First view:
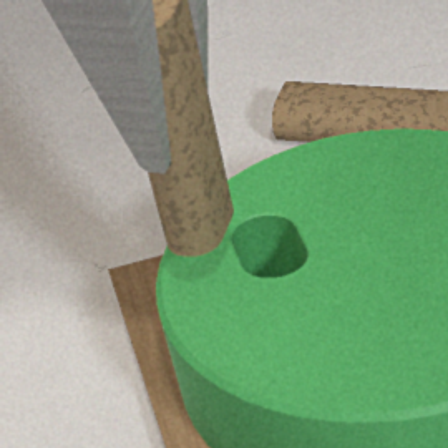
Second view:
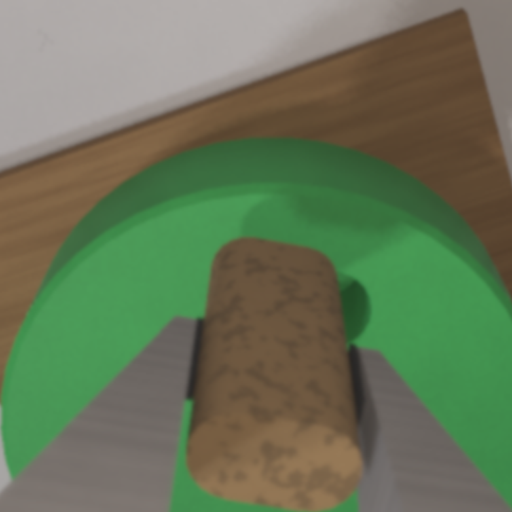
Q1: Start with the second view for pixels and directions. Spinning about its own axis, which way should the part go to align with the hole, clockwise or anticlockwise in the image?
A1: It should go anticlockwise.
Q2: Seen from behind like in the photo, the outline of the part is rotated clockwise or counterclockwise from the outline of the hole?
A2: clockwise
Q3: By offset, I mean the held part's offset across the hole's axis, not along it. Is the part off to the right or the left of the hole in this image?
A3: The left
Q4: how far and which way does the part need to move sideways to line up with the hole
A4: 4.7 mm right
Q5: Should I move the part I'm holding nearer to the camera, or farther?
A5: I should move it farther.
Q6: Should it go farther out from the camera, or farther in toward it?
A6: Farther out from the camera, 12.3 mm.
